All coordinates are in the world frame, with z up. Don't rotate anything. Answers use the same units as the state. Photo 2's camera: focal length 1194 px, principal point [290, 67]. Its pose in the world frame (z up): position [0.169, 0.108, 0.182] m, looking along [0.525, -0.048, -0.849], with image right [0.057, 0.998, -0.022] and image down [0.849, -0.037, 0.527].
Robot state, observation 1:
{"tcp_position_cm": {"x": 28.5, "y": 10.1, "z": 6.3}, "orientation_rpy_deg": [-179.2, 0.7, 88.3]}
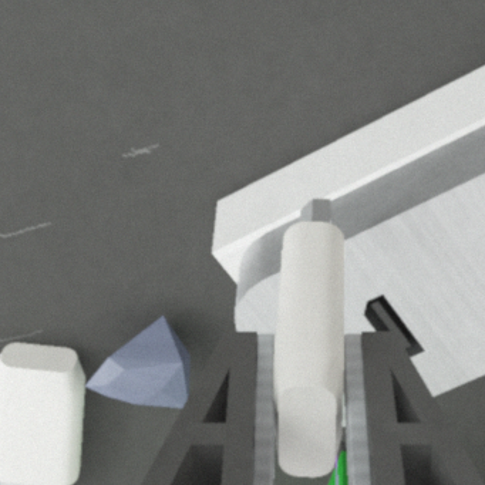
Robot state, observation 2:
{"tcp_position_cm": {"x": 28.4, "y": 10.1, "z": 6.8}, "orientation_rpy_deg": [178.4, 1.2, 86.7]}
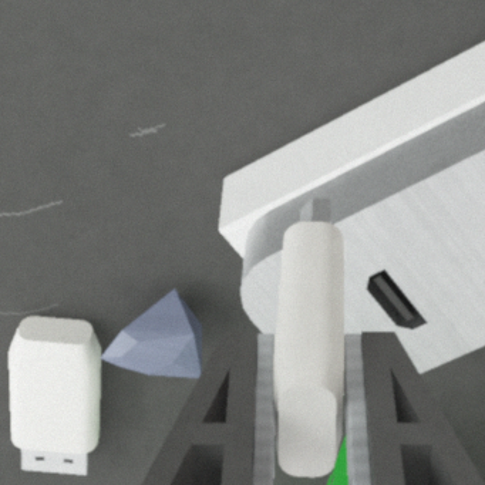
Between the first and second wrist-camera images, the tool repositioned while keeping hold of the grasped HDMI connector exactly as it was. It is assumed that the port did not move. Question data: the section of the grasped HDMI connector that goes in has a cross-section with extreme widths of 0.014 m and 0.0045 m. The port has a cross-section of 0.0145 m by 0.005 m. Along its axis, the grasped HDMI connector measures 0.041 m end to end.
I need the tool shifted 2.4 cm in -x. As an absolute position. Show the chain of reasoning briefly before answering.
Now at {"x": 28.4, "y": 10.1, "z": 6.8}
Move by {"x": -2.4, "y": 0.0, "z": 0.0}
x: 28.4 - 2.4 = 26.0
y: 10.1 + 0.0 = 10.1
z: 6.8 + 0.0 = 6.8
=> {"x": 26.0, "y": 10.1, "z": 6.8}
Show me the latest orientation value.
[178.4, 1.2, 86.7]
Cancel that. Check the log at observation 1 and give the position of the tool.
{"x": 28.5, "y": 10.1, "z": 6.3}
